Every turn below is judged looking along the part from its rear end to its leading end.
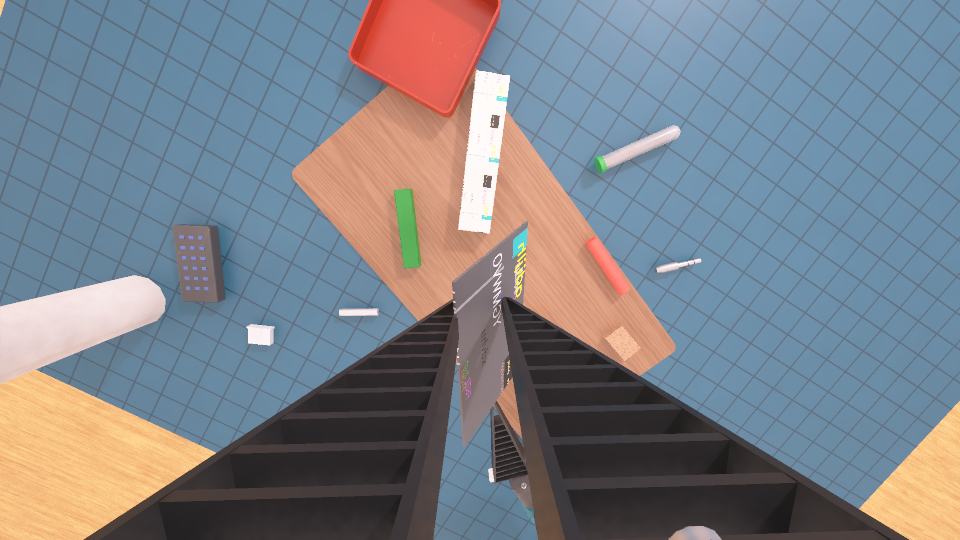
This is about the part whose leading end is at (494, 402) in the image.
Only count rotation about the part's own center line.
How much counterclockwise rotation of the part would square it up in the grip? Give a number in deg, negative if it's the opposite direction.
32
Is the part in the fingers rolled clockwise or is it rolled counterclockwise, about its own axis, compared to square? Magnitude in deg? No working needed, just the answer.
Clockwise, 32 deg
